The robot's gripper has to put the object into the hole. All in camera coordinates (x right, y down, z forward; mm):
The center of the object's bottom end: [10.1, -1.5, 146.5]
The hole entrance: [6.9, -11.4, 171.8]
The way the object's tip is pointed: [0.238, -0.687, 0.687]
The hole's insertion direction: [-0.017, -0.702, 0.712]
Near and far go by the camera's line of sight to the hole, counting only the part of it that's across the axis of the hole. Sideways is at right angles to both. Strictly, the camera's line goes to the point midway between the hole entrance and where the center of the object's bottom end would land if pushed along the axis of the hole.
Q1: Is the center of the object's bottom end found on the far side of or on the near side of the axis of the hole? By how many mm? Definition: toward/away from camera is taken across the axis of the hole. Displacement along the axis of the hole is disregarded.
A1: near side, 10.4 mm
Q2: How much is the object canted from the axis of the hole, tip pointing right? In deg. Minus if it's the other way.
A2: 15
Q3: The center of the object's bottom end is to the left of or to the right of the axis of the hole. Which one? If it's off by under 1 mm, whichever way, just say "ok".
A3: right
